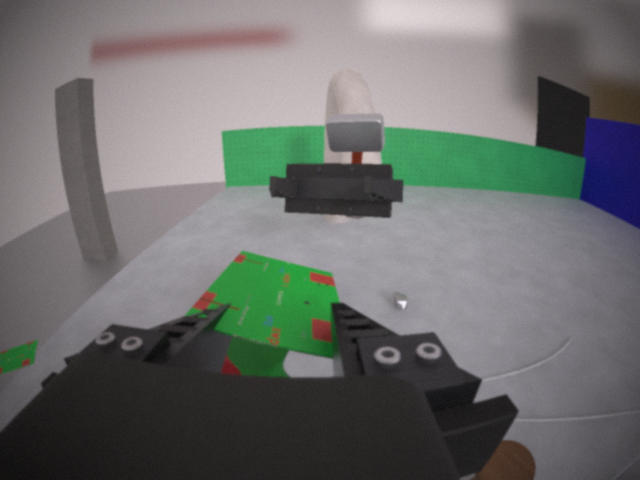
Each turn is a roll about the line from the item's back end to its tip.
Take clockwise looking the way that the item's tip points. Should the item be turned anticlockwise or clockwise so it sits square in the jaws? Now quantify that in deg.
16° anticlockwise
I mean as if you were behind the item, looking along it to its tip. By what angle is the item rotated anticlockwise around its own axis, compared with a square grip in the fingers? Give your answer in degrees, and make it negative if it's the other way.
-16
